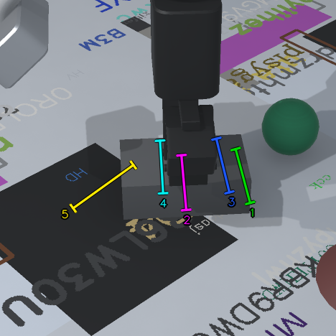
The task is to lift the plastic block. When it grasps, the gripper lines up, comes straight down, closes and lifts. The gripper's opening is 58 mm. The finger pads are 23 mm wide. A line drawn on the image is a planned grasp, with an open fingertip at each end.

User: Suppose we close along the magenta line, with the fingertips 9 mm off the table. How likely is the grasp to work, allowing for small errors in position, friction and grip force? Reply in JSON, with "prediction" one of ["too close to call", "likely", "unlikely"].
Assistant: {"prediction": "likely"}
